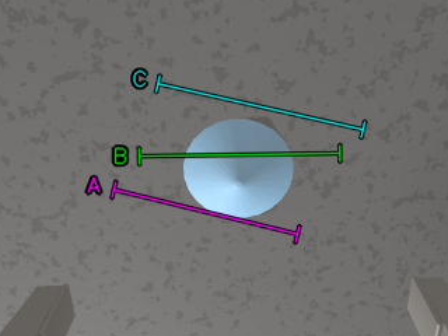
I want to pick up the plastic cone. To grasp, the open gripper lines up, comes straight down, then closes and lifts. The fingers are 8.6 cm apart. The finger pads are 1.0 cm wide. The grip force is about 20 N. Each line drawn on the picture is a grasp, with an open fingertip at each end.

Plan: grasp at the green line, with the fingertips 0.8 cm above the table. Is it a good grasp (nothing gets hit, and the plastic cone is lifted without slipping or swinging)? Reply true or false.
false
